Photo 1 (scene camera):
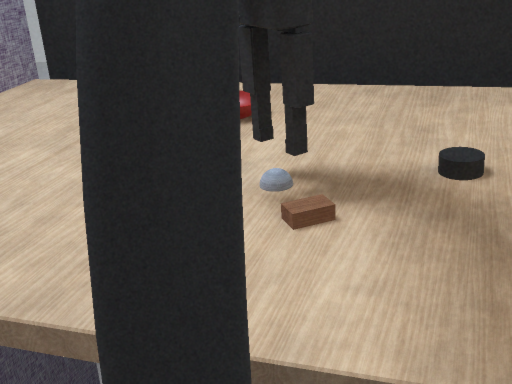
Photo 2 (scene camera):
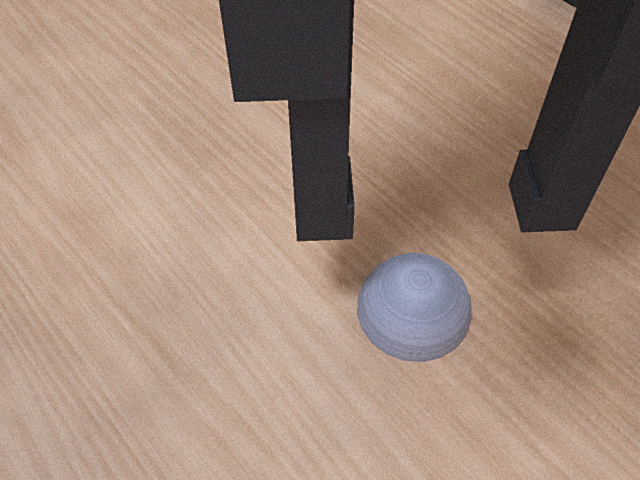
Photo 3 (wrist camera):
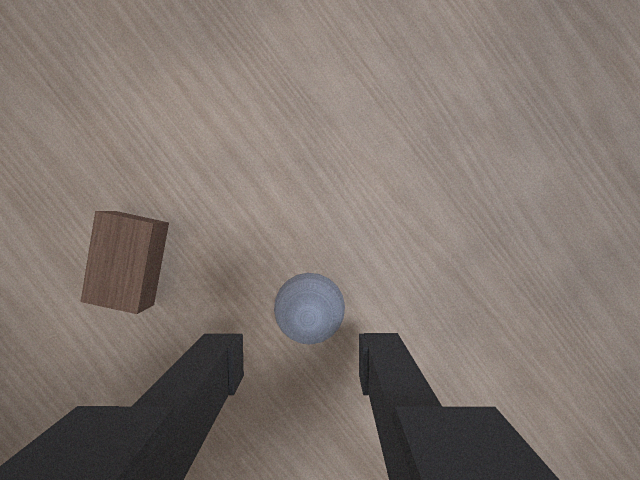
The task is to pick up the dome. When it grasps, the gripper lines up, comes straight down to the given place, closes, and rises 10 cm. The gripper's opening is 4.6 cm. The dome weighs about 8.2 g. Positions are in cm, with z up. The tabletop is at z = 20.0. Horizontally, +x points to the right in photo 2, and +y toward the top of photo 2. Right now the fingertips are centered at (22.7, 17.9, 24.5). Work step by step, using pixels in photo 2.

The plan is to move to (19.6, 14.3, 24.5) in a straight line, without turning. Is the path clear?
Path of the gripper's tip: (432, 211) to (321, 324)
Height above the table: 4.5 cm to 4.5 cm
Nothing is in the way.
Answer: Yes
